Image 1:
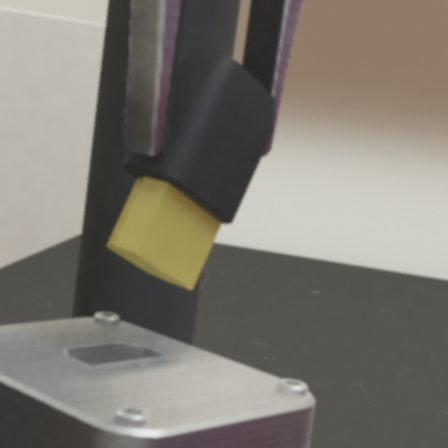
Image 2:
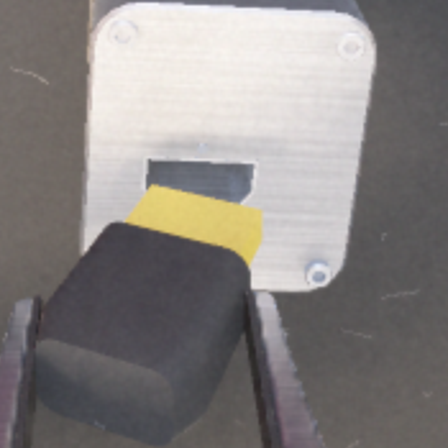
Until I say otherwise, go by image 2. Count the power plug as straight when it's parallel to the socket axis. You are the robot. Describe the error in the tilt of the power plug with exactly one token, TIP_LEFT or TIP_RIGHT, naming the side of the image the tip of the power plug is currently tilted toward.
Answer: TIP_RIGHT
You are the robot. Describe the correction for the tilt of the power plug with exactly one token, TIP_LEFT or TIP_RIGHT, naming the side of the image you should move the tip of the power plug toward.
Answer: TIP_LEFT
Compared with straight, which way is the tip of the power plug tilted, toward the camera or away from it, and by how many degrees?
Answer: Away from the camera, 6°
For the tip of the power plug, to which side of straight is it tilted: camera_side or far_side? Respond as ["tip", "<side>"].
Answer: ["tip", "far_side"]
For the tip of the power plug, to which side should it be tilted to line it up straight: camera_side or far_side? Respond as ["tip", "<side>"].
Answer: ["tip", "camera_side"]
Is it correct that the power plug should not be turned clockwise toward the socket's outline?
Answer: No
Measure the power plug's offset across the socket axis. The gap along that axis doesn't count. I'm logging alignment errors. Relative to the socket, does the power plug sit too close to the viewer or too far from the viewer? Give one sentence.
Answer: It sits too close to the viewer.
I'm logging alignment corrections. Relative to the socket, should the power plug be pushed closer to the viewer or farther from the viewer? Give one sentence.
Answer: It should be pushed farther from the viewer.
